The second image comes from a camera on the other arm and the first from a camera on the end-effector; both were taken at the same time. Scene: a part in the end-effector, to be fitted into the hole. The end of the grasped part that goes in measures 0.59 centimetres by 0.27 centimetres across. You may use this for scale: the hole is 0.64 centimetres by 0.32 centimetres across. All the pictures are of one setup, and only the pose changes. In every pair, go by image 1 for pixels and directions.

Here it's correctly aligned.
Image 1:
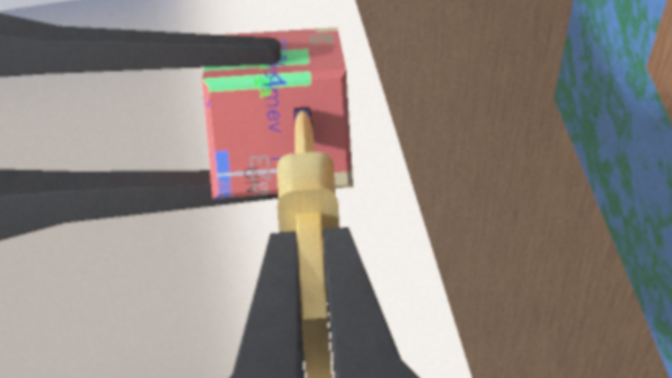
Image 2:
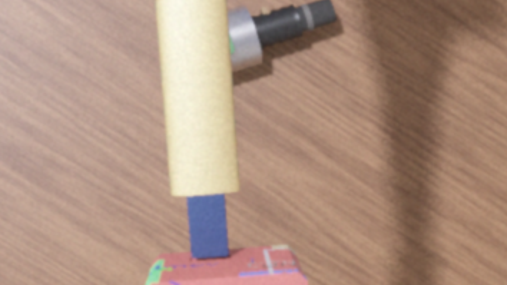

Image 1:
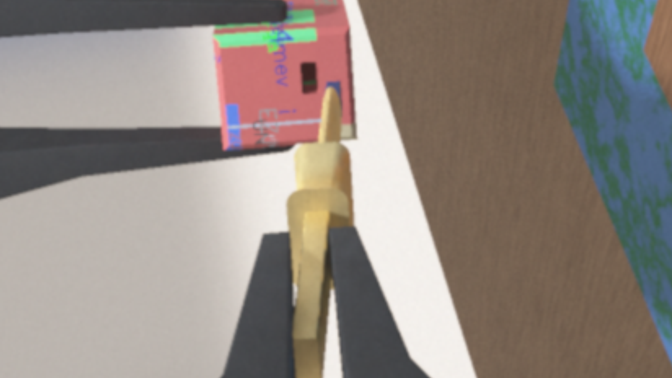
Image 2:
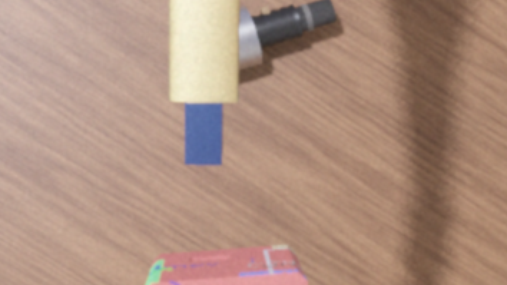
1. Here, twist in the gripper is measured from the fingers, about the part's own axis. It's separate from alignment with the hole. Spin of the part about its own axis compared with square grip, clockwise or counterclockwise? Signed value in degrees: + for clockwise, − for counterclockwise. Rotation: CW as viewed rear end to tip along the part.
0
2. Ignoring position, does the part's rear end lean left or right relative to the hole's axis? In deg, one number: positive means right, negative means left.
-5
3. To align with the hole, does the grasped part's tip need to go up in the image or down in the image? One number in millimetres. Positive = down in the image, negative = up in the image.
0
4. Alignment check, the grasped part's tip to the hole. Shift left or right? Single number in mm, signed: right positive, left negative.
-4
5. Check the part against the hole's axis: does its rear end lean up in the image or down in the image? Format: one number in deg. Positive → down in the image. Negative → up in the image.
5
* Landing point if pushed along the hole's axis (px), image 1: (331, 76)
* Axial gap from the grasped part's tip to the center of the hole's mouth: 14 mm

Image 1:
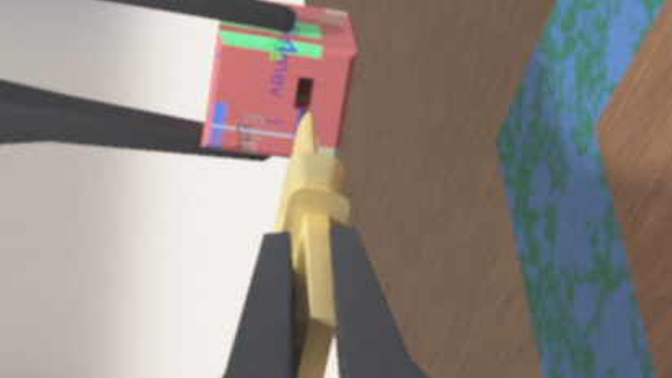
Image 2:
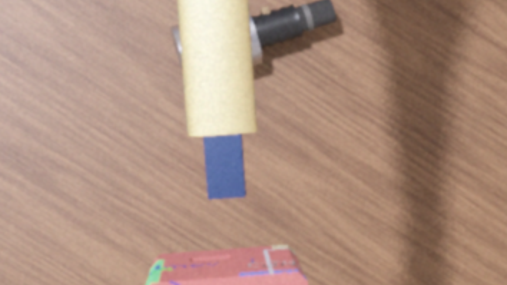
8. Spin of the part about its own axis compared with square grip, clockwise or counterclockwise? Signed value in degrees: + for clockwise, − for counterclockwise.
15
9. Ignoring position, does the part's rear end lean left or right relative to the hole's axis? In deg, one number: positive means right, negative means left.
0
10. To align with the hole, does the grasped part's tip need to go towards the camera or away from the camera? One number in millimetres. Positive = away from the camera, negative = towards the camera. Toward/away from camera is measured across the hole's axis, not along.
-3
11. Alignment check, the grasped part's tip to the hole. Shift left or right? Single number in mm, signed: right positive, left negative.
1
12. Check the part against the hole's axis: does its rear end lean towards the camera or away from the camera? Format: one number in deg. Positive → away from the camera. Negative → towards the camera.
0
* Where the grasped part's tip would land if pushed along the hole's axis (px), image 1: (302, 110)
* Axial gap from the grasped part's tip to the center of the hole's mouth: 9 mm

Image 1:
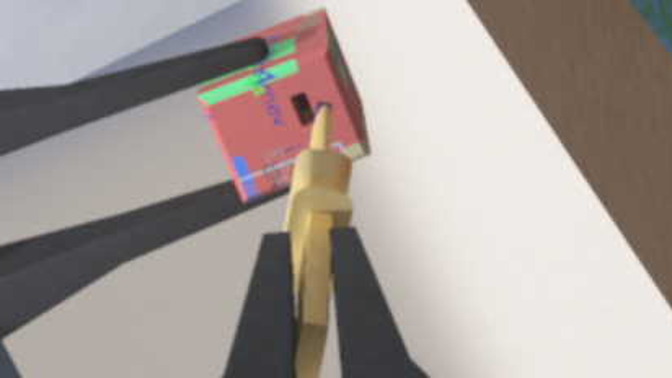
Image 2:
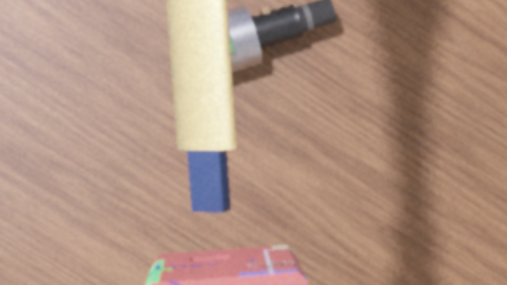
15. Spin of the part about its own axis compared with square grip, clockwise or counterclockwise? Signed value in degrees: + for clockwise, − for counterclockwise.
13
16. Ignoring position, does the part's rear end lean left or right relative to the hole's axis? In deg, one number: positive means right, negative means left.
-2
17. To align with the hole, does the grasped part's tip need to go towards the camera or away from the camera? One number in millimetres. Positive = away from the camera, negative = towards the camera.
1
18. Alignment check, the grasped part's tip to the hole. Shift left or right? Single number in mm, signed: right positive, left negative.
-3
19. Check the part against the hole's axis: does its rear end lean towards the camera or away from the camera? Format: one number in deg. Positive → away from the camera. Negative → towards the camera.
1
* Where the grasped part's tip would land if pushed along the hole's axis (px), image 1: (321, 106)
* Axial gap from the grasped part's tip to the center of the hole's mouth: 7 mm
